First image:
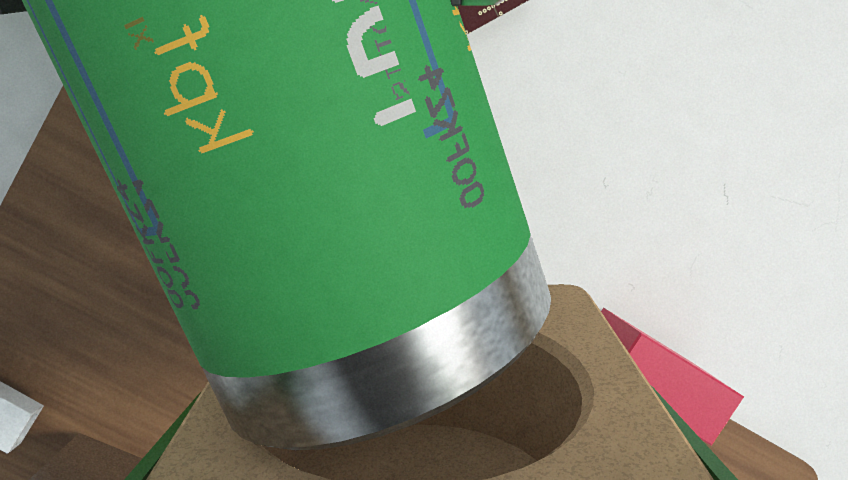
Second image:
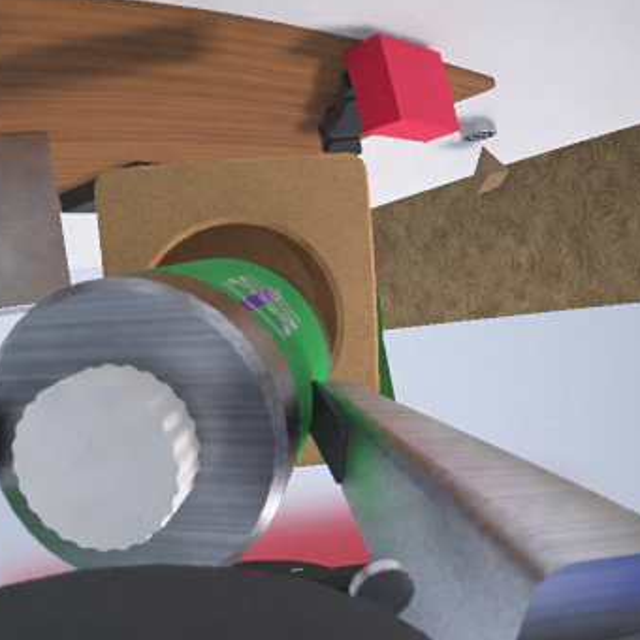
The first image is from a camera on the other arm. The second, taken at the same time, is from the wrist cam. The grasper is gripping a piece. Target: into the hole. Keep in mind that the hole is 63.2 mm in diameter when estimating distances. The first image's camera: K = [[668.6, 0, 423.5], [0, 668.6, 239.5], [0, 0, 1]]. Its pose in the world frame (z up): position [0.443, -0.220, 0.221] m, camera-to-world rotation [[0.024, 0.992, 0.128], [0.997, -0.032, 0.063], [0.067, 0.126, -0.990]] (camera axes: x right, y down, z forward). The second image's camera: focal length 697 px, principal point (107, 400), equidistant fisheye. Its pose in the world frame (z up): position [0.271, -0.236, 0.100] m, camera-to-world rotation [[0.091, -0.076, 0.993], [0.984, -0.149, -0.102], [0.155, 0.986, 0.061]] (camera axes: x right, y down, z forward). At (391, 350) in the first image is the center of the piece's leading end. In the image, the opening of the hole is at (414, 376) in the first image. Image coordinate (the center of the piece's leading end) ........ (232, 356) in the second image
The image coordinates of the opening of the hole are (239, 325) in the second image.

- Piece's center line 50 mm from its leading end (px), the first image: (281, 76)
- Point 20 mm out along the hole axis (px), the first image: (412, 278)
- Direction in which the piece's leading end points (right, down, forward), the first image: [0.34, 0.91, 0.25]
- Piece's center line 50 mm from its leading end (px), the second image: (185, 394)
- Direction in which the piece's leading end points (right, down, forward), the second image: [0.38, -0.23, 0.89]
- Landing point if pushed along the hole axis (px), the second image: (229, 351)
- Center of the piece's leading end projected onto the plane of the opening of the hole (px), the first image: (393, 397)
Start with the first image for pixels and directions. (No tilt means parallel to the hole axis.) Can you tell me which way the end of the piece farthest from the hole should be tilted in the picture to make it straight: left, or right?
Right
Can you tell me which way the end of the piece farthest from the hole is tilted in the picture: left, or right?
Left
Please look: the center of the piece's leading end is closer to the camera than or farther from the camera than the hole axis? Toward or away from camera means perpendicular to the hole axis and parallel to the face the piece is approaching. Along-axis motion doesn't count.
Closer
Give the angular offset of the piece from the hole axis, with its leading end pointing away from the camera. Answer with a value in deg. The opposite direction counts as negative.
-2
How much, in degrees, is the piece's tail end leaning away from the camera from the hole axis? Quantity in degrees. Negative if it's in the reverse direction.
2
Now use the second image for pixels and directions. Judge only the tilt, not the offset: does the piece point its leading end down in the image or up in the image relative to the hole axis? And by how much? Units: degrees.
Up, 1 degree
